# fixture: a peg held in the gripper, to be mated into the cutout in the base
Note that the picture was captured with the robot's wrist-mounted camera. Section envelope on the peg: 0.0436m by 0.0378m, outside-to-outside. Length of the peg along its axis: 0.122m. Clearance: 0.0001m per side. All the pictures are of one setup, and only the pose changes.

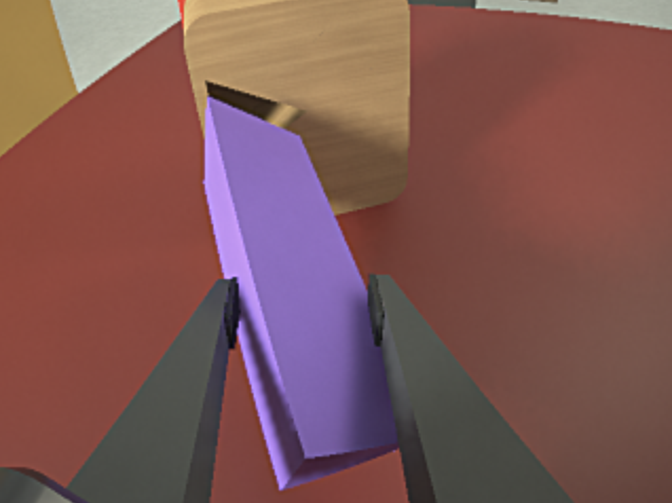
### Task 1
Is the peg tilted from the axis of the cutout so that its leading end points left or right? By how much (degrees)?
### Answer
Left, 2°

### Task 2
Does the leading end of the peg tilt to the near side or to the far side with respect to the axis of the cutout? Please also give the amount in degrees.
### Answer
Near side, 11°
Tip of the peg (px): (237,140)
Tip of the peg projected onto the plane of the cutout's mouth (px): (234,128)

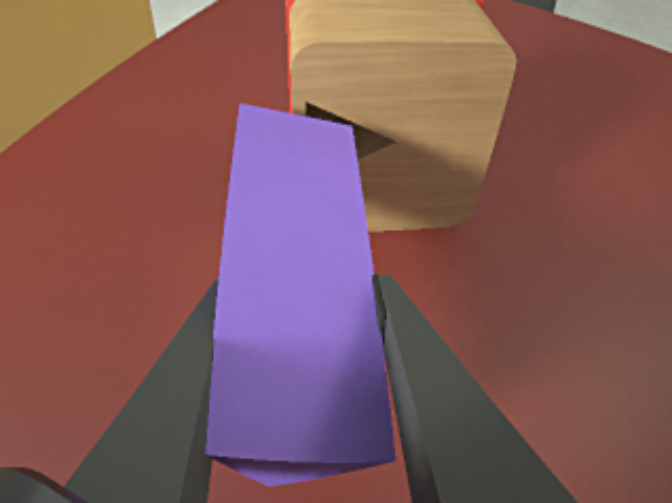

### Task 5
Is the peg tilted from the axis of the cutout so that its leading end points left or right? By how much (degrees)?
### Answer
Right, 1°

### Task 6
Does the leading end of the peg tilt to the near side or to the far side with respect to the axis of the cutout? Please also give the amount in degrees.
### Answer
0°
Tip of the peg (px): (288,139)
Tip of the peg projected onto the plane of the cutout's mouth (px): (288,129)

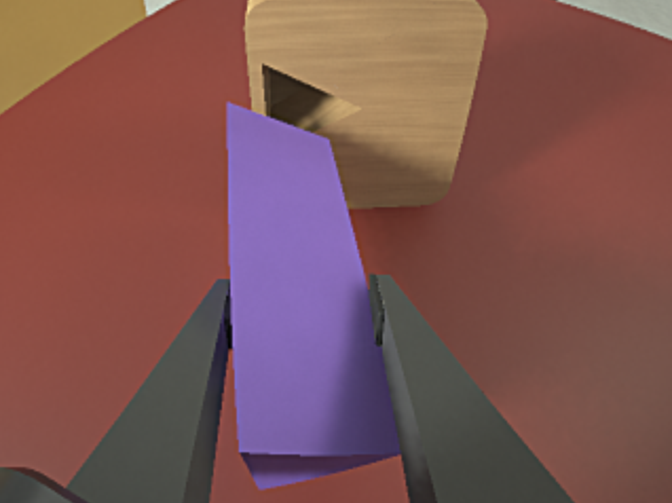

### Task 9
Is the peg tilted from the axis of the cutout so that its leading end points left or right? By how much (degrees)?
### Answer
Left, 6°

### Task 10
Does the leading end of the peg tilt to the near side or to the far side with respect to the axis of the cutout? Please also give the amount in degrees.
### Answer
Far side, 2°
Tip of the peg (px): (265,145)
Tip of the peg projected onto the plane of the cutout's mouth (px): (266,131)

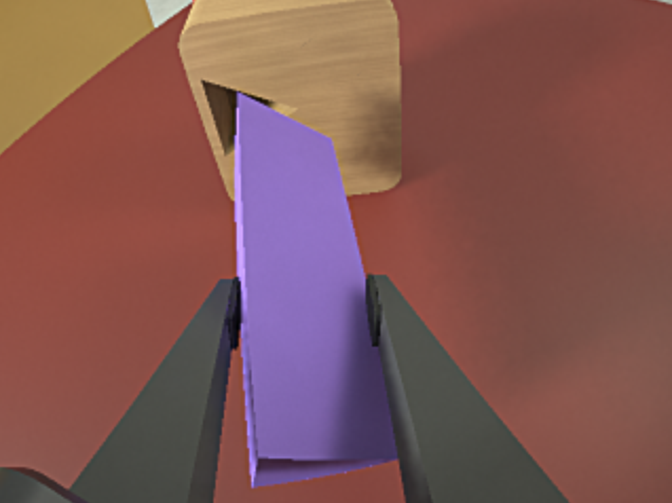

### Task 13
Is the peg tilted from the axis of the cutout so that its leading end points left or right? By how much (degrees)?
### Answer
Left, 6°

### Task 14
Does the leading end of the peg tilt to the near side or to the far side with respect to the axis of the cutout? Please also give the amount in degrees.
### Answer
0°
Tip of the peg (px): (268,138)
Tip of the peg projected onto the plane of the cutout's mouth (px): (270,100)

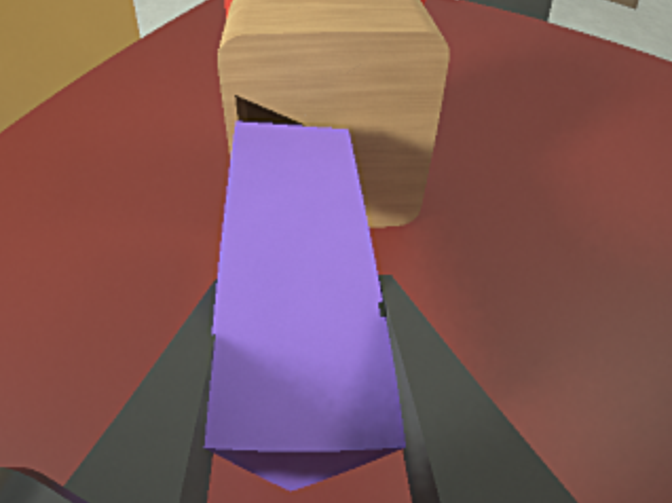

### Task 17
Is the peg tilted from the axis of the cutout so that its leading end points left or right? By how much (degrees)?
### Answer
Left, 1°

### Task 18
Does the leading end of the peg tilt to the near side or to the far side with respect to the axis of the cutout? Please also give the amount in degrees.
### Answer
Far side, 3°
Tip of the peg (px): (289,151)
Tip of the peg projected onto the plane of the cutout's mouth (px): (289,136)

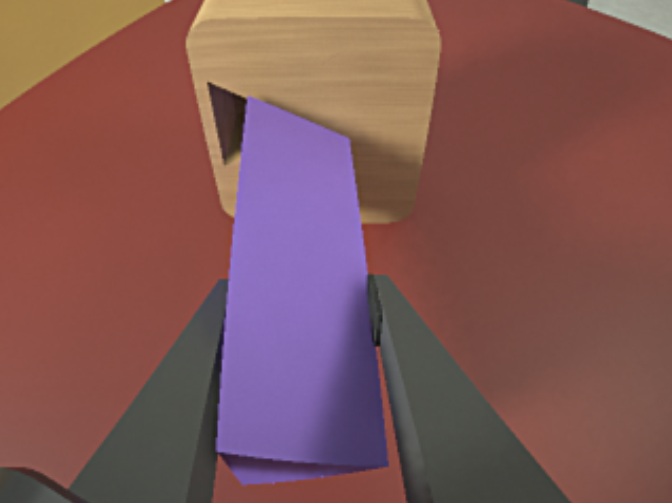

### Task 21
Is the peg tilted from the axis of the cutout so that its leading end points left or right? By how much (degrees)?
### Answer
Left, 4°

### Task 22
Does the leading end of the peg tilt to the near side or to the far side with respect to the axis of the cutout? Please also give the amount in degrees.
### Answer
Far side, 2°
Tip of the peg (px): (284,140)
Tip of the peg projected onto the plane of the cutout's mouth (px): (285,136)

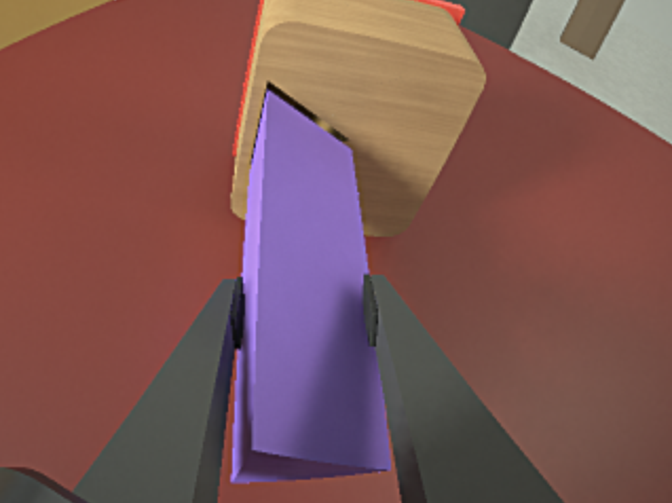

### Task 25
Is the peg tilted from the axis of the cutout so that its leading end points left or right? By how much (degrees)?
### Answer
0°

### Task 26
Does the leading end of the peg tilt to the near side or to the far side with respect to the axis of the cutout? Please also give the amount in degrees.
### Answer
0°
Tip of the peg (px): (289,140)
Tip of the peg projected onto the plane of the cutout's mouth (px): (289,130)

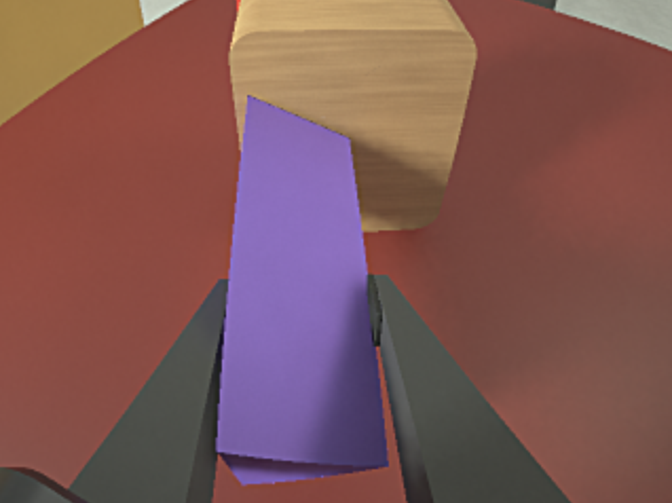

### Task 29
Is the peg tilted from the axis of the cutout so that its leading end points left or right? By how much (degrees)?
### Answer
0°

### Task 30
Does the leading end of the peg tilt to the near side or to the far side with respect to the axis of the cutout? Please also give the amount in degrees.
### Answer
0°
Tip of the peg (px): (284,140)
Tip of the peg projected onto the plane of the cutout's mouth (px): (284,139)
